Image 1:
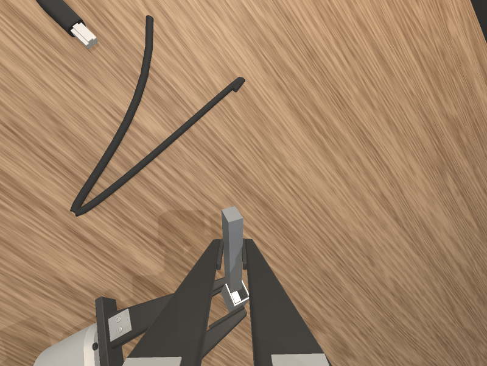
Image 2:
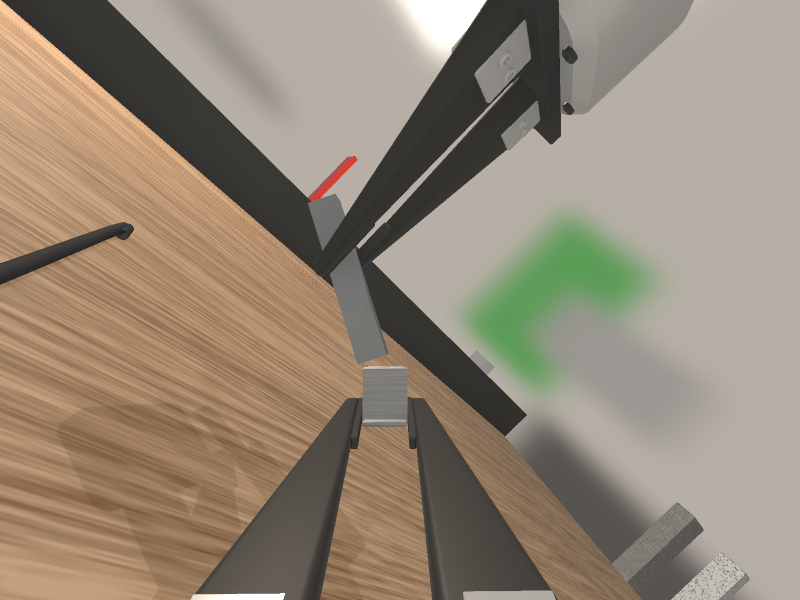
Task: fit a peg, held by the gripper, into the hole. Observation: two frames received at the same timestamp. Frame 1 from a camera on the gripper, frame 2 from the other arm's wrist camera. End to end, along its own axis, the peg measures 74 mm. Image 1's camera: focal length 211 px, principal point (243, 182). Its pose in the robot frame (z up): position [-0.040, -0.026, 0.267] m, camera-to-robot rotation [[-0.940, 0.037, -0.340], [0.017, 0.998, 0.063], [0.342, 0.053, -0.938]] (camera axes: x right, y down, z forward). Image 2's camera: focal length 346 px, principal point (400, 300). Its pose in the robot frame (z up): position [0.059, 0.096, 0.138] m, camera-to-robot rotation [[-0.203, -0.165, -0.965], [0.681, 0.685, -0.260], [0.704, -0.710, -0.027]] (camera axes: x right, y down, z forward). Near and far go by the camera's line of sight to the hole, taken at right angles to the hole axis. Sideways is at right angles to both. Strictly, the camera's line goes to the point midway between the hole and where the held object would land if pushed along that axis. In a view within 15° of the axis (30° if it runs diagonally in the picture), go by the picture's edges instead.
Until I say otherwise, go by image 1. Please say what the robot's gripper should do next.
Swing the peg's tail end 17° right and 6° toward the camera, pivoting on its tip. Twist it 5° counterclockwise, as seen from its tail end. Shift the peg 5.8 mm right. Then guide it straight in.
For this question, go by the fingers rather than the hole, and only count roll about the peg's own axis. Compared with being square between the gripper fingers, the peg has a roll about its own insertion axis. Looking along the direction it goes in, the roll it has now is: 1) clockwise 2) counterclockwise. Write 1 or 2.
2
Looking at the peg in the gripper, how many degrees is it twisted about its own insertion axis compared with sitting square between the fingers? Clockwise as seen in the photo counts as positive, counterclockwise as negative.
-23°
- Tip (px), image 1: (233, 284)
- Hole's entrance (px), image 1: (237, 290)
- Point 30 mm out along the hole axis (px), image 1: (246, 277)
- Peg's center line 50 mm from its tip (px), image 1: (232, 240)
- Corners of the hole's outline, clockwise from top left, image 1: (227, 284), (239, 279), (248, 296), (235, 303)
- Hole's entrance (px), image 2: (385, 366)
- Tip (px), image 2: (373, 358)
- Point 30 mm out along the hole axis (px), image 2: (386, 299)
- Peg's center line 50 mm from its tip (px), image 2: (339, 250)
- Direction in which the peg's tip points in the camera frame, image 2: [0.31, 0.95, -0.09]
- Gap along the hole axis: 3.6 mm
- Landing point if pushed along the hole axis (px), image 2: (373, 367)
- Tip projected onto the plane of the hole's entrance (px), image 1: (232, 285)
